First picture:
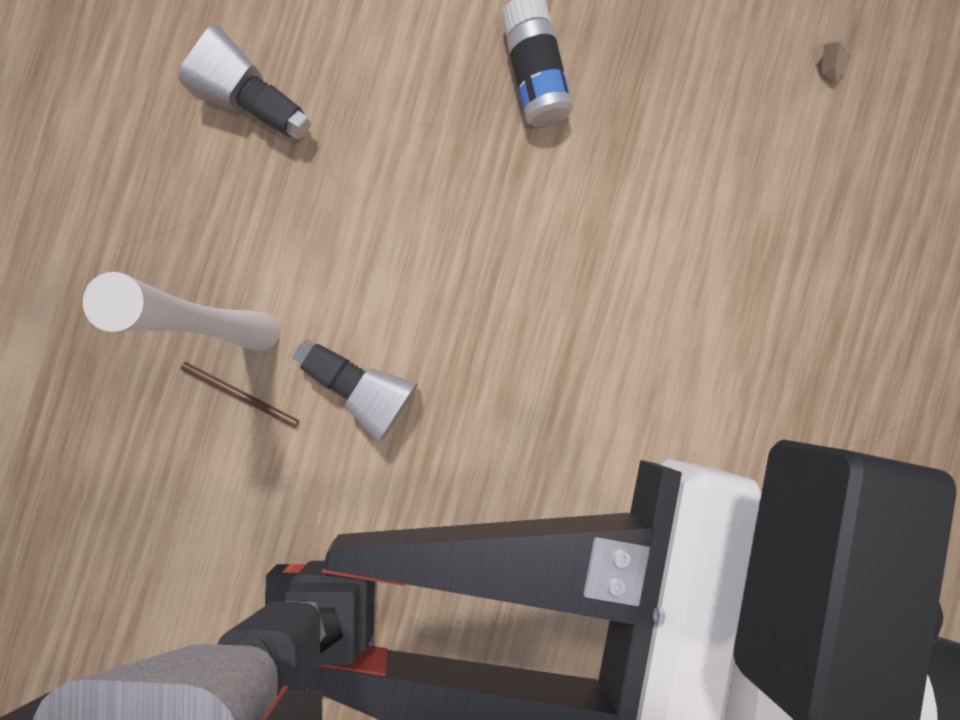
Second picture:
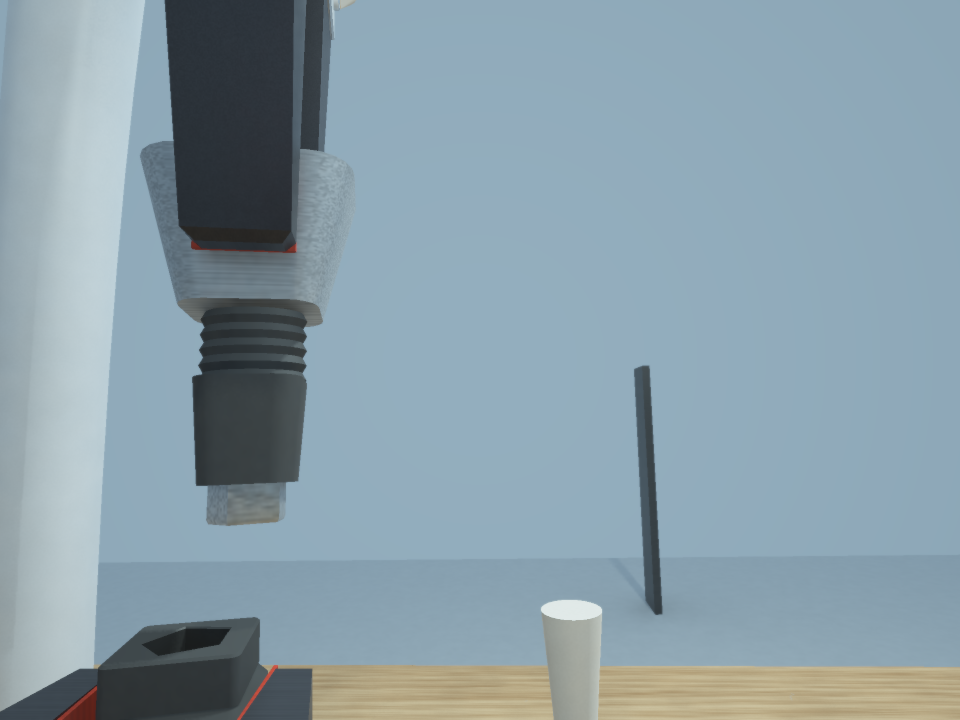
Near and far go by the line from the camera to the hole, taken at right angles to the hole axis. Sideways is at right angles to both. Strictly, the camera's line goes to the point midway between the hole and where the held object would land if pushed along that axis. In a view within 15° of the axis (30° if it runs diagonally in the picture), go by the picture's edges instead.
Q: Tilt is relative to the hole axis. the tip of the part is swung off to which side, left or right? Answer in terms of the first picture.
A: right

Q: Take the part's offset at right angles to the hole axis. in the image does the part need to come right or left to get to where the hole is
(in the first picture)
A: left

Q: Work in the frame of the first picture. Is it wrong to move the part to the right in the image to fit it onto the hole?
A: Yes

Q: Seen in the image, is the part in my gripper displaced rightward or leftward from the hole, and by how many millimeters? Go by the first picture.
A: Rightward, 0.7 mm

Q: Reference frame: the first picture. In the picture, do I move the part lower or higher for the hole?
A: Move it lower in the picture.

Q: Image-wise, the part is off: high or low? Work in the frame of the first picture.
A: High

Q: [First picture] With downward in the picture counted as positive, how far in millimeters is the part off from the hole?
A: -8.8 mm
